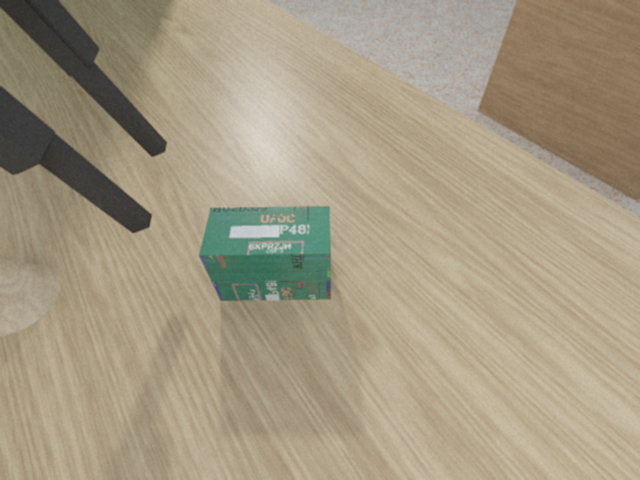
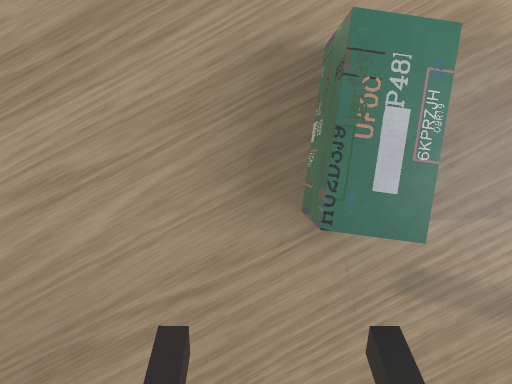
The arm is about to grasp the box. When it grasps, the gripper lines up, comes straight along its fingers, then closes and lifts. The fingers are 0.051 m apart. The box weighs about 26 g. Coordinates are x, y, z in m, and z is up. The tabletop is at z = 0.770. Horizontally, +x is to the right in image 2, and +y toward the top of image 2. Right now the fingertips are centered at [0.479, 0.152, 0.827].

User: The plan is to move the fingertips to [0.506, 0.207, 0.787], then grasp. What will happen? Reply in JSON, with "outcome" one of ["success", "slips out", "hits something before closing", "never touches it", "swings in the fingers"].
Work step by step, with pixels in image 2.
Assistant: Open fingertips: [277, 145] and [415, 146]
Their height above the table: 0.017 m
Way in: clear.
The fingers overlap it by 0.034 m from their tips.
Width at the pads: 0.035 m
Once gripped, the pads press on it about 5° from head-on.
Weight: about 26 g
Center of mass: [368, 132]
The pads can hold that.
Answer: {"outcome": "success"}

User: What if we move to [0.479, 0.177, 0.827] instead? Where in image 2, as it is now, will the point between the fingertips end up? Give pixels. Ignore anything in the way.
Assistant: [279, 251]

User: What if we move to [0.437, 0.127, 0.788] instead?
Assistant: [160, 360]

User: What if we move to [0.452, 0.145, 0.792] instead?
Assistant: [198, 316]

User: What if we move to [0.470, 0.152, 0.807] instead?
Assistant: [249, 313]

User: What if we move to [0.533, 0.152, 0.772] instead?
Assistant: [399, 282]

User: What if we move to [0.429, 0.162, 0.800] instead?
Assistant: [128, 276]

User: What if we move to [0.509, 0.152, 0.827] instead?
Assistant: [384, 335]
